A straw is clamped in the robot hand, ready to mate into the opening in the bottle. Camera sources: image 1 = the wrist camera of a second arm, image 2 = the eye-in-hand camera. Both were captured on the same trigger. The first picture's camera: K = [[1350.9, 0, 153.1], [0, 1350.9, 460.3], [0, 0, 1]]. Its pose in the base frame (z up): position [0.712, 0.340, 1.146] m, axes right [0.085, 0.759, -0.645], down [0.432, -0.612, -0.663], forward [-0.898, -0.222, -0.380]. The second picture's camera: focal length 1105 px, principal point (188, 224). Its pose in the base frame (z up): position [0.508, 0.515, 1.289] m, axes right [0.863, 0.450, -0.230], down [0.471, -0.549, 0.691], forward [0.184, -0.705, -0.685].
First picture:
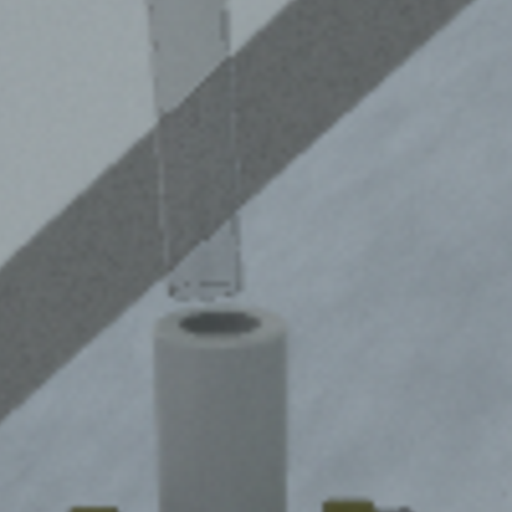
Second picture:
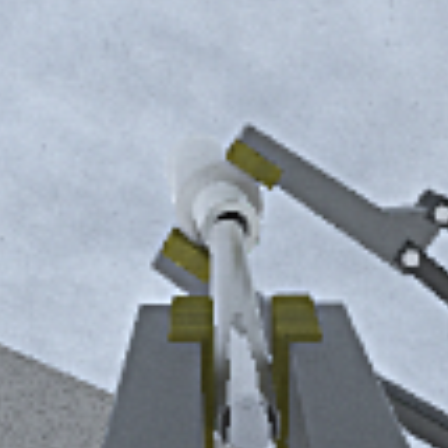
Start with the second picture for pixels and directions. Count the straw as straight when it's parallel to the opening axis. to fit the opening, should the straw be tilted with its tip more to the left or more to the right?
left
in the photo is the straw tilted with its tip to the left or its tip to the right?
right
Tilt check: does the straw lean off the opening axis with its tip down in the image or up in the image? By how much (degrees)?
0.0°
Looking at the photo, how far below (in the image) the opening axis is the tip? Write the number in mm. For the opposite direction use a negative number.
1
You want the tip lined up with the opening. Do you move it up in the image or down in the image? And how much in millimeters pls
Up, 1 mm
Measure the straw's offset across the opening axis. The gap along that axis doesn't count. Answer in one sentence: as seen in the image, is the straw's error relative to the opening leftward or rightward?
Its error is leftward.
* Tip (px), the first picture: (205, 290)
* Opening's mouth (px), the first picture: (219, 323)
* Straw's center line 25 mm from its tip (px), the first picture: (190, 57)
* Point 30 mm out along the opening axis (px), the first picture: (215, 44)
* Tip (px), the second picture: (227, 235)
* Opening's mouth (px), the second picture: (231, 229)
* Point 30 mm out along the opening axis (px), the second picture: (243, 252)
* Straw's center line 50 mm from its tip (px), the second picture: (232, 279)
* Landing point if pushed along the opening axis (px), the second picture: (225, 232)
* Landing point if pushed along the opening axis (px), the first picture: (205, 322)
